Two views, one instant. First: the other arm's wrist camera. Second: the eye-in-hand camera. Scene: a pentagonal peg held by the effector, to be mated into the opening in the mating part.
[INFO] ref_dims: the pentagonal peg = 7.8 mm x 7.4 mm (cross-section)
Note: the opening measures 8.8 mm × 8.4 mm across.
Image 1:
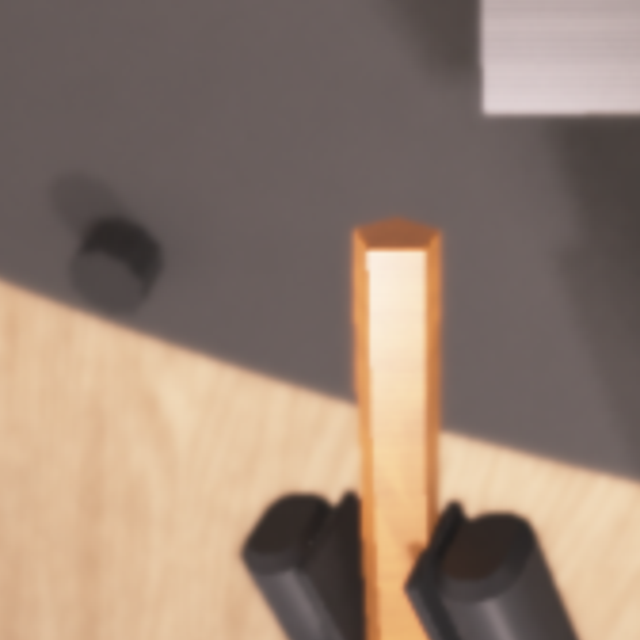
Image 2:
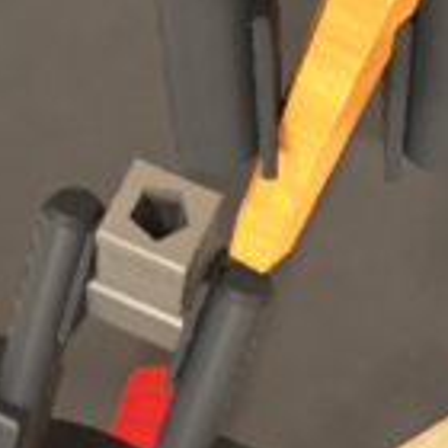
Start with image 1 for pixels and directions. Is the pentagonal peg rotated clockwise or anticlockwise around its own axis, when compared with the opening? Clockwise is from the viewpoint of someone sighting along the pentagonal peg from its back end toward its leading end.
Anticlockwise
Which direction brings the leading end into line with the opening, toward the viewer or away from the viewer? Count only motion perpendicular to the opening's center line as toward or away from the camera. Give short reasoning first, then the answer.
Image 1: leading end at (396, 233), opening at (566, 91)
Image 2: leading end at (258, 243), opening at (160, 212)
Let g be the gap along the axis, d the offset away from image 1's camera, and s the offset to the right in image 1
s ≈ -15.4 mm
In image 1 it looks 12.6 mm out along the axis: 0.95 g - 0.31 d - 0.02 s = 12.6
In image 2 it looks -3.0 mm out along the axis: 0.4 g + 0.83 d + 0.38 s = -3.0
Solving: g = 12.1 mm, d = -2.4 mm
Answer: Away
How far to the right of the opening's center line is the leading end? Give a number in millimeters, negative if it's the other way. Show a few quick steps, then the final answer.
Leading end at (396, 233), opening at (566, 91)
Gap along the axis ≈ 12.1 mm
Pushed straight in, it lands at (389, 104)
Its miss has a component of 177.2 px to the left
Scale that way ≈ 11.5 px/mm
Offset = 177.2 / 11.5 = 15.4 mm
Answer: -15.4
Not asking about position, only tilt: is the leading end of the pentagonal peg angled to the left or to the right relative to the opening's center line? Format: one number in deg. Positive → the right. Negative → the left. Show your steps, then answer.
Leading end at (396, 233)
30 mm back along its center line: (400, 507)
If it were straight, that would be at (416, 508)
The difference has a component of 15.4 px to the left
At about 10.23 px/mm, that's 15.4 / 10.23 = 1.5 mm
Its back end leans asin(1.5 / 30) = 3° that way, so its leading end points to the right
Answer: 3
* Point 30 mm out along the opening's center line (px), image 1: (570, 386)
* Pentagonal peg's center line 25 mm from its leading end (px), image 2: (294, 162)
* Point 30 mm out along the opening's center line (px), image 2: (168, 110)
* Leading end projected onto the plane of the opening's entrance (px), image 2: (248, 276)
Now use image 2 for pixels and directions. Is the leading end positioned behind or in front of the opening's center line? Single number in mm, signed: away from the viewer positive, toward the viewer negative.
-7.2
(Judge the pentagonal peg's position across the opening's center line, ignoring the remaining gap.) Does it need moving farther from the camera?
Yes.
